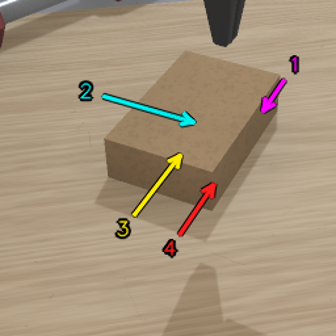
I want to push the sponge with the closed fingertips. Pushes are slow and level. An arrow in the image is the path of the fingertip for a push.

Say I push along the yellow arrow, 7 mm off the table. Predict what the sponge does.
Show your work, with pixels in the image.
The push goes from (134, 214) to (179, 155).
In the image, it goes mostly up.
The center of mass is at (197, 123). Projected to the push's height, it's at (197, 132).
The push's line passes through the center of mass.
Pushing up, through the center of mass, slides it with almost no turn.
Answer: It slides along with almost no turn.
